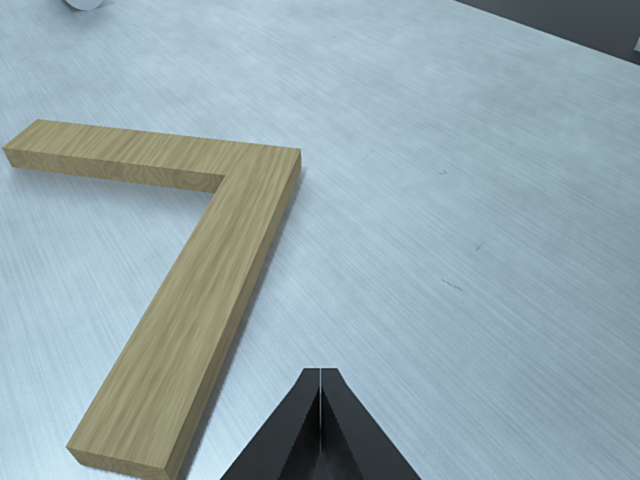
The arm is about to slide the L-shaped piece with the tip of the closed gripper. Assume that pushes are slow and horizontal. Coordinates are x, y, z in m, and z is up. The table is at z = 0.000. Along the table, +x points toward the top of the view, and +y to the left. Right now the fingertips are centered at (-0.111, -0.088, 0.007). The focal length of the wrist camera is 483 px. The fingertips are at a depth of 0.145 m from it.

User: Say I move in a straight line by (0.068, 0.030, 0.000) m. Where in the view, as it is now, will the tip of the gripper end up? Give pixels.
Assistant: (245, 240)

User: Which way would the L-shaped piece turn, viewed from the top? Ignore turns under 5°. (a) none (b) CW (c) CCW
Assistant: a
